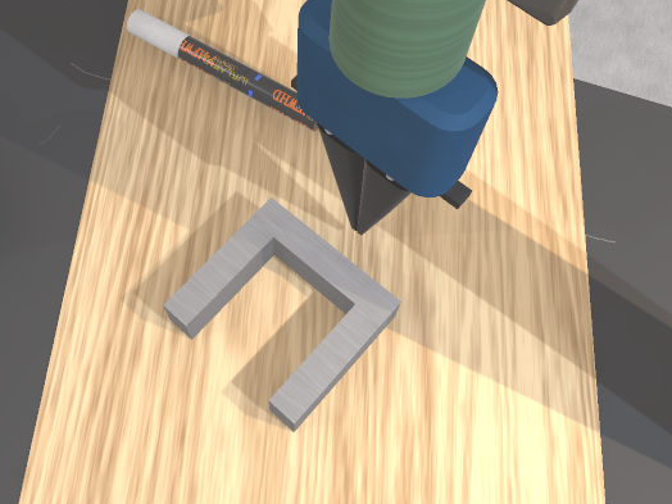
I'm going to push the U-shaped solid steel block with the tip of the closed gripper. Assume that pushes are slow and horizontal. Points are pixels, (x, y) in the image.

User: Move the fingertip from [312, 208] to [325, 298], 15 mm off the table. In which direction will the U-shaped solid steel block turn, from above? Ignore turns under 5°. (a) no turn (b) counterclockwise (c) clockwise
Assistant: c
